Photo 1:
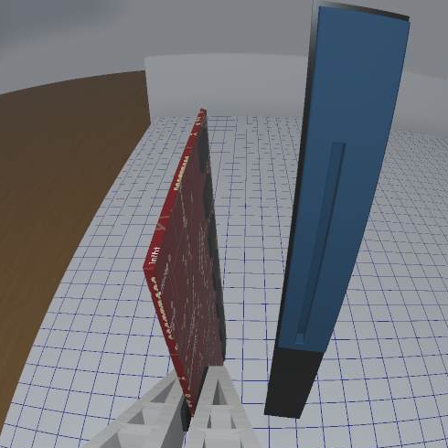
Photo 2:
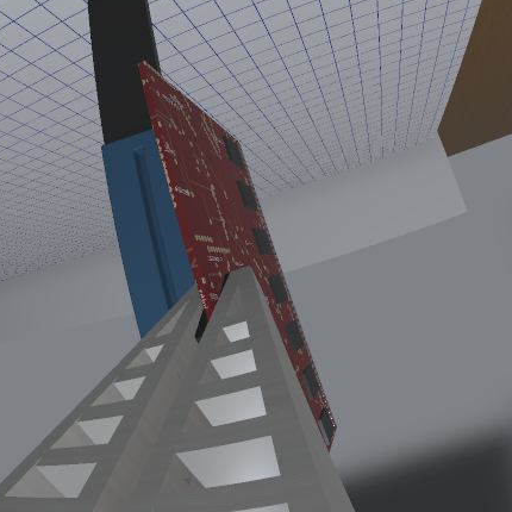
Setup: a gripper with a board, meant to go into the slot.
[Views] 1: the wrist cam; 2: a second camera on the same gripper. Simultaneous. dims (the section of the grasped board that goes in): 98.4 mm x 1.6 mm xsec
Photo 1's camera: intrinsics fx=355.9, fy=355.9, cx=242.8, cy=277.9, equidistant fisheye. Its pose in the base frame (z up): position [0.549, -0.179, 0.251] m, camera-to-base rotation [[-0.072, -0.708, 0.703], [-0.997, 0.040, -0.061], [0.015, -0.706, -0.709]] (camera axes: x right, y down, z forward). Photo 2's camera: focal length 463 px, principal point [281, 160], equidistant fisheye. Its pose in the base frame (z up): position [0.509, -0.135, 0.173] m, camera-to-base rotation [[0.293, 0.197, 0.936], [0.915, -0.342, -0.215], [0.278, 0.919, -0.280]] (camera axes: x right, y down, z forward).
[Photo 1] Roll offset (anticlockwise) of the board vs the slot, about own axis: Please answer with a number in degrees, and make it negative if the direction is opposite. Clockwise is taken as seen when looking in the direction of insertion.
2
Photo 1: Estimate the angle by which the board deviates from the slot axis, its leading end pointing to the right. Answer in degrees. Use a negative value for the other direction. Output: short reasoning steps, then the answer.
Leading end at [215, 241]
50 mm back along its center line: [202, 360]
If it were straight, that would be at [177, 358]
The difference has a component of 25.1 px to the right
At about 3.7 px/mm, that's 25.1 / 3.7 = 6.8 mm
Its tail end leans asin(6.8 / 50) = 8° that way, so its leading end points to the left
=> -8
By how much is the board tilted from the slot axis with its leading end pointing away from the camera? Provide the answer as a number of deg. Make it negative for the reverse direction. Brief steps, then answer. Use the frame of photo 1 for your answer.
If it were straight, the board would be seen about 41° from end-on
It's seen about 39° from end-on
Its tail end leans 41 - 39 = 2° nearer to the camera, so its leading end points further from the camera
=> 2
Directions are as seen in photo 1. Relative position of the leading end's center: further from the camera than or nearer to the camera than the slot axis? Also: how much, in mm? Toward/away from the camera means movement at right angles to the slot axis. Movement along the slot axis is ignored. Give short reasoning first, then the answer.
Photo 1: leading end at [215, 241], slot at [316, 267]
Photo 2: leading end at [284, 285], slot at [167, 287]
Let g be the gap along the axis, d the offset away from photo 1's camera, and s the offset to the right in photo 1
s ≈ -38.3 mm
In photo 1 it looks -9.3 mm out along the axis: 0.68 g + 0.72 d + 0.15 s = -9.3
In photo 2 it looks -0.6 mm across the axis (down is positive): -0.98 d + 0.2 s = -0.6
Solving: g = 2.4 mm, d = -7.2 mm
=> 7.2 mm nearer
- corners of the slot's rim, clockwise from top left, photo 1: [333, 144], [345, 146], [303, 343], [295, 342]
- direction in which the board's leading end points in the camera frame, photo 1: [0.01, -0.70, 0.71]
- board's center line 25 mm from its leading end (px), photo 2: [265, 289]
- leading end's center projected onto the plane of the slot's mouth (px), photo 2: [285, 285]
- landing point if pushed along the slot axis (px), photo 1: [216, 236]
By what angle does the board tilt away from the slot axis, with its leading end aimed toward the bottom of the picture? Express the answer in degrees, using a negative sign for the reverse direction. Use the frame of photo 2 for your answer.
-3
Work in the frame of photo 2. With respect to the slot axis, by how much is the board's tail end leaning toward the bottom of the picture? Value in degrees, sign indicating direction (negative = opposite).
3
